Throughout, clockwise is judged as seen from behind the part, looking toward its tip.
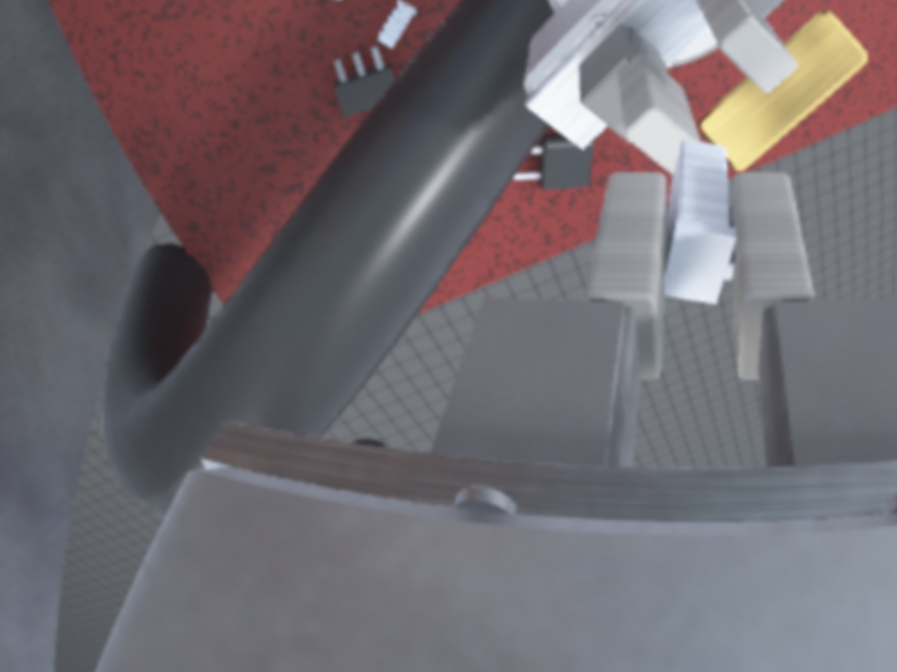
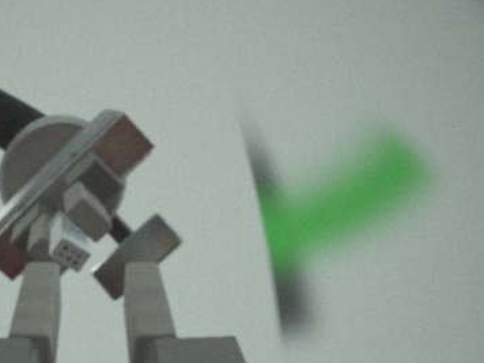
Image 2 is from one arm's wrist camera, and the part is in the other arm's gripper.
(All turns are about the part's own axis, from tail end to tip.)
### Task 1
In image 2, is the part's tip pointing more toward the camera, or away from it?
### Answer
toward
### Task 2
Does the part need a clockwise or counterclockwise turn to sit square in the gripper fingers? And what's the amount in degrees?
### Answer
counterclockwise, 12 degrees
